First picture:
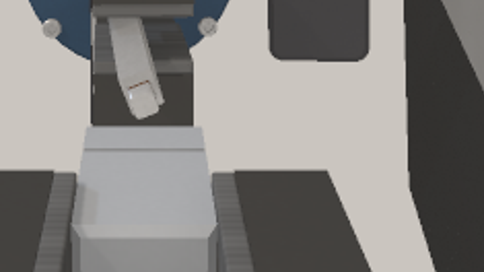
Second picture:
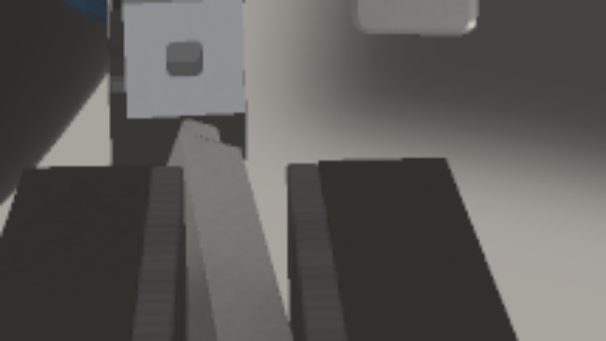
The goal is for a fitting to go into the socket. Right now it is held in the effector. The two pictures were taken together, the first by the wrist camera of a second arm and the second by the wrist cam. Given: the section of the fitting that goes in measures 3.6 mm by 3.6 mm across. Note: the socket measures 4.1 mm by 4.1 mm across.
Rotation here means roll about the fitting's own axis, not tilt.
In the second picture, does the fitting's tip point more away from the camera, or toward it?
away
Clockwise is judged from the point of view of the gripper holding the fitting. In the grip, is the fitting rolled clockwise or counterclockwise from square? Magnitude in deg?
21 degrees clockwise
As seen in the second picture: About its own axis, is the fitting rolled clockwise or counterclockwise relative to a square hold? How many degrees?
21 degrees clockwise
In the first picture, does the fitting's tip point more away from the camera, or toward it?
toward
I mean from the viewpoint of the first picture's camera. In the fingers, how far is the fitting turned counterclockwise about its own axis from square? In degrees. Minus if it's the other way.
+21
